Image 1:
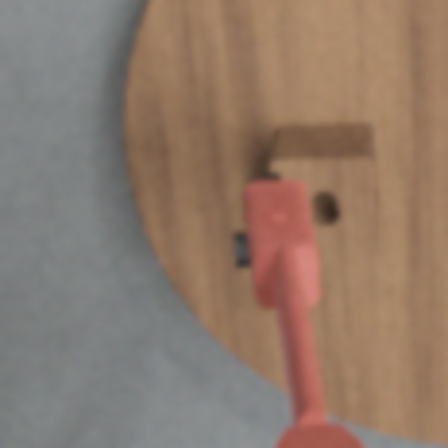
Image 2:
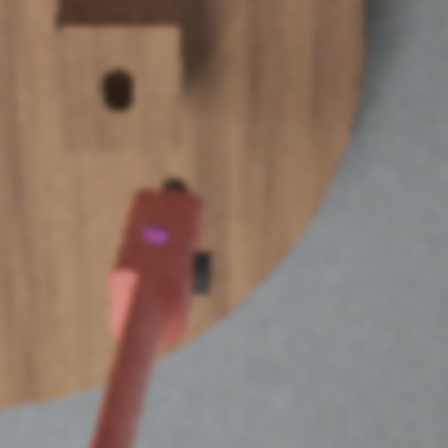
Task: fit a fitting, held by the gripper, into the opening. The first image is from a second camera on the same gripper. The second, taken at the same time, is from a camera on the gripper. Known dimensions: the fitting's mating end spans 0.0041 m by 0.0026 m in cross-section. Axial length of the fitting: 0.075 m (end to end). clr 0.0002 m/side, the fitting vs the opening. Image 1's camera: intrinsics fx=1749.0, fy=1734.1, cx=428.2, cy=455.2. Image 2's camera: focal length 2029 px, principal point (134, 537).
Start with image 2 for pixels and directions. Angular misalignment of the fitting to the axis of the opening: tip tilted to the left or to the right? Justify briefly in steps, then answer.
Tip at (175, 196)
30 mm back along its center line: (120, 413)
If it were straight, that would be at (177, 420)
The difference has a component of 57.1 px to the left
At about 13.21 px/mm, that's 57.1 / 13.21 = 4.3 mm
Its tail end leans asin(4.3 / 30) = 8° that way, so its tip points to the right
So: Right

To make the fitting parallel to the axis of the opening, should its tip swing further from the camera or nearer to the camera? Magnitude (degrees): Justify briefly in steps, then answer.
If it were straight, the fitting would be seen about 34° from end-on
It's seen about 34° from end-on
Its tail end leans 34 - 34 = 0°
So: 0°

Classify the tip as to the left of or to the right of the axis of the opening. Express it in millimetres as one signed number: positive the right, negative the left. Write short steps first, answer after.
Tip at (175, 196), opening at (118, 90)
Gap along the axis ≈ 6.5 mm
Pushed straight in, it lands at (174, 154)
Its miss has a component of 56.9 px to the right
Scale that way ≈ 11.41 px/mm
Offset = 56.9 / 11.41 = 5.0 mm
So: 5.0

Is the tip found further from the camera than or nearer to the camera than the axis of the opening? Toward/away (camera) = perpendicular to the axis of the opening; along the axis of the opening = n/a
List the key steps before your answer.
Image 2: tip at (175, 196), opening at (118, 90)
Image 1: tip at (271, 187), opening at (325, 209)
Let g be the gap along the axis, d the offset away from image 2's camera, and s the offset to the right in image 2
s ≈ 5.0 mm
In image 2 it looks 8.8 mm out along the axis: 0.52 g + 0.86 d - 0.02 s = 8.8
In image 1 it looks -1.7 mm out along the axis: 0.52 g - 0.85 d + 0.08 s = -1.7
Solving: g = 6.5 mm, d = 6.4 mm
So: Further
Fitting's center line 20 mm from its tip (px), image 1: (289, 299)
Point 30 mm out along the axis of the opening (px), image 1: (313, 377)
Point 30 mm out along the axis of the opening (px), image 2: (112, 300)
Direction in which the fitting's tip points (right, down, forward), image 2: [0.15, -0.67, 0.73]
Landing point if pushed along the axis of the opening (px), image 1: (275, 156)
